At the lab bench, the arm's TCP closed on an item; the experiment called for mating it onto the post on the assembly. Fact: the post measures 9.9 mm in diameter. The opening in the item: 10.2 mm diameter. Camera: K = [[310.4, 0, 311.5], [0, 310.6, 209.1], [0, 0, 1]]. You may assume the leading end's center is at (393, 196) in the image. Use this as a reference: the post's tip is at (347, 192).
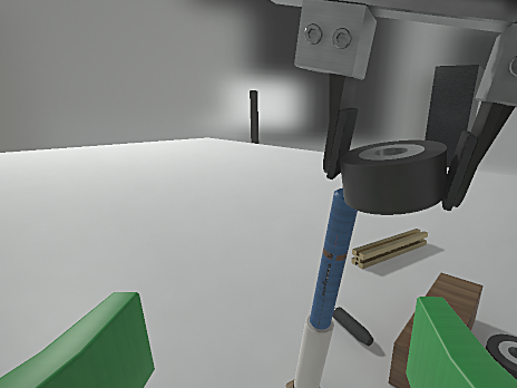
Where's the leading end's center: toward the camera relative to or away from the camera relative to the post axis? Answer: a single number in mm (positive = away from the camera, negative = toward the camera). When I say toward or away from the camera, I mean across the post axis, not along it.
-7
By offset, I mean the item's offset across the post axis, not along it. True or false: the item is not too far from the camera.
True
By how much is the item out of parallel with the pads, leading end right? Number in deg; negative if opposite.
18
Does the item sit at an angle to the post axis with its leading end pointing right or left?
Right
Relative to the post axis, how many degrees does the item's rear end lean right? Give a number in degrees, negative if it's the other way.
-18
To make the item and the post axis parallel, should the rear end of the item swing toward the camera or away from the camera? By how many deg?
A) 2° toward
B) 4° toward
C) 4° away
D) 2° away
A
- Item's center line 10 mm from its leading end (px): (391, 166)
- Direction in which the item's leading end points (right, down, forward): [0.15, 0.92, 0.36]
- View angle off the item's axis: 70°
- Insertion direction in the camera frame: [-0.14, 0.88, 0.46]
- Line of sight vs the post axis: 67°
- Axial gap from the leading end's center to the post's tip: 6 mm
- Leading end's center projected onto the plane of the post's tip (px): (389, 211)
